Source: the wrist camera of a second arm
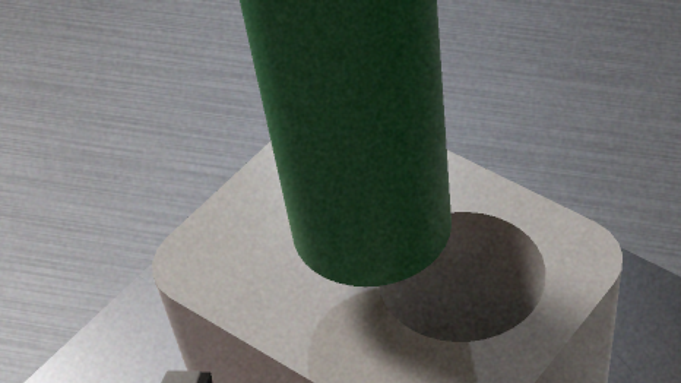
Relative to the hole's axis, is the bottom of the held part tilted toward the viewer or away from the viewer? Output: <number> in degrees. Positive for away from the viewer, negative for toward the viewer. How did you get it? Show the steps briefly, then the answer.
If it were straight, the held part would be seen about 42° from end-on
It's seen about 43° from end-on
Its back end leans 43 - 42 = 1° away from the viewer, so its bottom points toward the viewer
Answer: -1
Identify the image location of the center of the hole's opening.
(462, 274)
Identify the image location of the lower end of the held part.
(373, 233)
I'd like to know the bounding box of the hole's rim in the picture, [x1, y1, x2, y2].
[378, 212, 545, 341]
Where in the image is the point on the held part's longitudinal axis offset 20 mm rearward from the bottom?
(360, 144)
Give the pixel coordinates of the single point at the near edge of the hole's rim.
(469, 341)
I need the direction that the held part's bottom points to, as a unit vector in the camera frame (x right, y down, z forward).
[0.03, 0.57, 0.82]
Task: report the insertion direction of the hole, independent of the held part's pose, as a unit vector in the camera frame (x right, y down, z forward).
[0.02, 0.56, 0.83]
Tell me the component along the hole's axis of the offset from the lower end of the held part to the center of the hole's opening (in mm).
11.8
